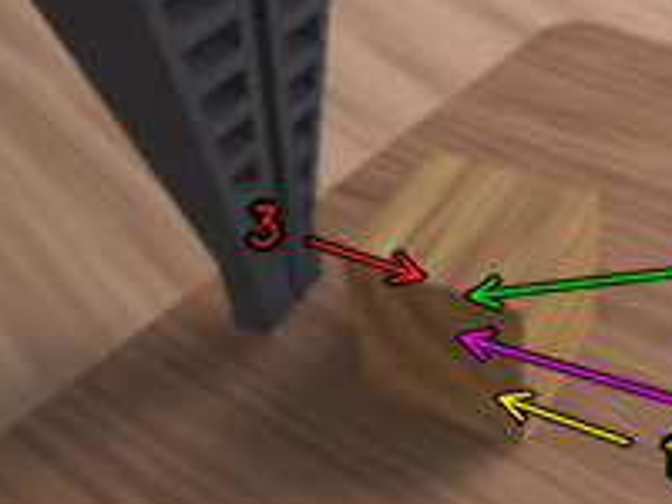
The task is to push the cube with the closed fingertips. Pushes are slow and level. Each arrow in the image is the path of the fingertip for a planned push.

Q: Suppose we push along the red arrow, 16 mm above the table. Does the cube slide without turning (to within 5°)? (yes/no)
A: yes

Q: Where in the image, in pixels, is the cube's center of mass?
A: (479, 294)

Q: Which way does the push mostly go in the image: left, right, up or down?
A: right

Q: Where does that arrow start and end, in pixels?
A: From (309, 241) to (419, 276)
